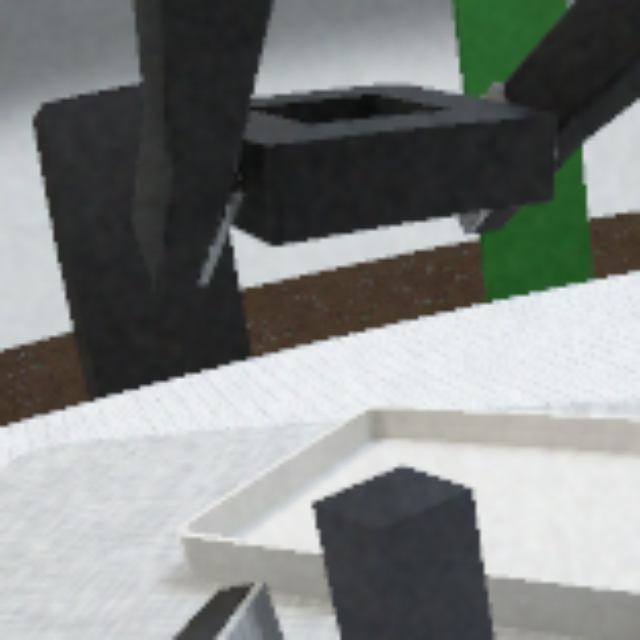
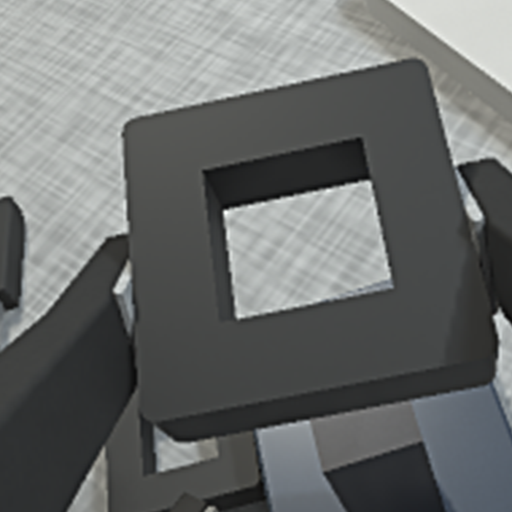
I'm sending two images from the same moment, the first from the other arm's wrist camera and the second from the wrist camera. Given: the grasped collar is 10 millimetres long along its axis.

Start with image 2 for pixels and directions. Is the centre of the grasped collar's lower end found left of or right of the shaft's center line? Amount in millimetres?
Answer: 1.3 mm right
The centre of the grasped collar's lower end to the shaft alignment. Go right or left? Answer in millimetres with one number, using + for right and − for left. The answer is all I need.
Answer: -1.3
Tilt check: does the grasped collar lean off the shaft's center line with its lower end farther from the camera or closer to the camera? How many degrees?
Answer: 10° farther
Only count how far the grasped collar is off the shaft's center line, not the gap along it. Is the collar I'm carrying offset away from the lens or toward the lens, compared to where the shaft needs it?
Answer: It's offset away from the lens.
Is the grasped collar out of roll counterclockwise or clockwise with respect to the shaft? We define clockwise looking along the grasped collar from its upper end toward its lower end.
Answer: Clockwise
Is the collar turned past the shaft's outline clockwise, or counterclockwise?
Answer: clockwise
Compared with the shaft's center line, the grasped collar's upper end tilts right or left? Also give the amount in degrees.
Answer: 0°
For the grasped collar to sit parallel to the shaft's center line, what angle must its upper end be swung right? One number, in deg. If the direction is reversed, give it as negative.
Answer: 0
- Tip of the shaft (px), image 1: (391, 495)
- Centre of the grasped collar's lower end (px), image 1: (347, 191)
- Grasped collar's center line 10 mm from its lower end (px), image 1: (345, 109)
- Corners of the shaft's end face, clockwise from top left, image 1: (311, 502), (402, 464), (473, 488), (377, 530)
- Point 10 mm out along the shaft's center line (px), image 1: (378, 421)
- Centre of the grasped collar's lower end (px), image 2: (307, 263)
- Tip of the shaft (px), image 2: (359, 408)
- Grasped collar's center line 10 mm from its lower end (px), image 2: (293, 226)
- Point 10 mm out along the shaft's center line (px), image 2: (346, 380)
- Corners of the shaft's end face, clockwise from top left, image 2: (299, 379), (393, 349), (423, 440), (322, 472)
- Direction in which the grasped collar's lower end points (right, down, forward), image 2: [0.15, 0.46, 0.88]
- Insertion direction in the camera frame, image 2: [0.22, 0.58, 0.78]
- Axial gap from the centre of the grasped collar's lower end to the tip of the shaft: 38.4 mm
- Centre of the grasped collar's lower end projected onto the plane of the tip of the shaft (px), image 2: (364, 399)
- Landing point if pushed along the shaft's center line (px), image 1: (393, 490)
